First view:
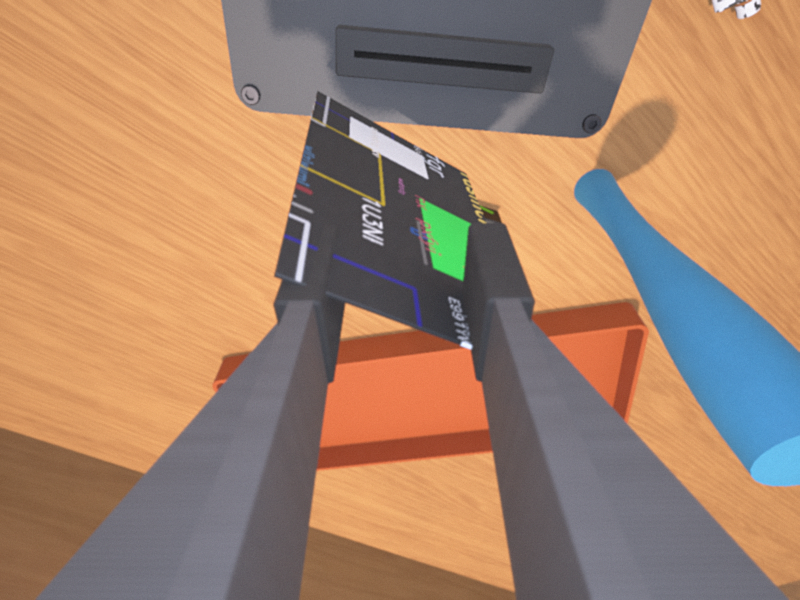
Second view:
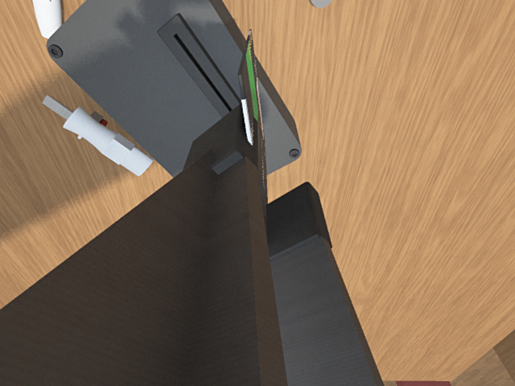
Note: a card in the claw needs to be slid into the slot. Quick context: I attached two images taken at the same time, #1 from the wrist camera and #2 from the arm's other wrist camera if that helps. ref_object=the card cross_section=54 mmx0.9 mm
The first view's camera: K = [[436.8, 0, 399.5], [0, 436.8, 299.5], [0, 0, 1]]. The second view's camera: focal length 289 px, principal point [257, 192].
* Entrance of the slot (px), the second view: [211, 85]
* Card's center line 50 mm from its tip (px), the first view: [410, 220]
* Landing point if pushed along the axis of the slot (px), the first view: [397, 125]
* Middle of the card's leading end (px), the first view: [396, 136]
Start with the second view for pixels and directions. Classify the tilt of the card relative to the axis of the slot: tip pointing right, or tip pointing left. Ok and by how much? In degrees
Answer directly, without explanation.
Right, 1 degree
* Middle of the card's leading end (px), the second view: [258, 92]
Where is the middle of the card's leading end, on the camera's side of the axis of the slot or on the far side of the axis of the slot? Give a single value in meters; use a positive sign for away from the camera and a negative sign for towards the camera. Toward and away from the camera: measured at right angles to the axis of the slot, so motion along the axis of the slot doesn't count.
-0.005
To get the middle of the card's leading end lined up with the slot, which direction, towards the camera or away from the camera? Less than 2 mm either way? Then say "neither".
Away
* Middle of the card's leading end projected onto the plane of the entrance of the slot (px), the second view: [258, 84]
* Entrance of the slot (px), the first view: [443, 62]
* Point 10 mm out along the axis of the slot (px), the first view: [446, 69]
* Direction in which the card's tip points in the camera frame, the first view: [-0.07, -0.67, 0.74]
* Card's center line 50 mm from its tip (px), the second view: [258, 132]
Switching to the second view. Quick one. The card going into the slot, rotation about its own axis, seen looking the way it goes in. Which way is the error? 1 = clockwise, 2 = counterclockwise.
1
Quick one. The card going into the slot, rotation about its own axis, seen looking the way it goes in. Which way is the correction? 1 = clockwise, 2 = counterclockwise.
2
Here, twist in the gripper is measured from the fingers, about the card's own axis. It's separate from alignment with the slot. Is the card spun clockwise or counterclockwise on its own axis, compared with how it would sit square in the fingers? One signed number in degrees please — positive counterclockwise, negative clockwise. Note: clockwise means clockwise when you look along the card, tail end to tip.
-31
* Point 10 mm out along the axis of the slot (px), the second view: [209, 92]
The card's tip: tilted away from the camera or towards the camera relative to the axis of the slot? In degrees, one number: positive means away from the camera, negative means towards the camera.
+5
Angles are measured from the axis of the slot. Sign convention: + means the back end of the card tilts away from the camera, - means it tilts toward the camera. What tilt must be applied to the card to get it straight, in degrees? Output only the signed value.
+5
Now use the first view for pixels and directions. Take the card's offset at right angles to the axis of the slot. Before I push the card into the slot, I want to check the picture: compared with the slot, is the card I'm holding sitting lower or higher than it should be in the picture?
lower
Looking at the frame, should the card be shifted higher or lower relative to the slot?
Higher
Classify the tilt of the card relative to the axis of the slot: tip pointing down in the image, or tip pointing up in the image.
Up
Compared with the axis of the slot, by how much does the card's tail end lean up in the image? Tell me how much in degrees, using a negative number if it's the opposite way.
-3
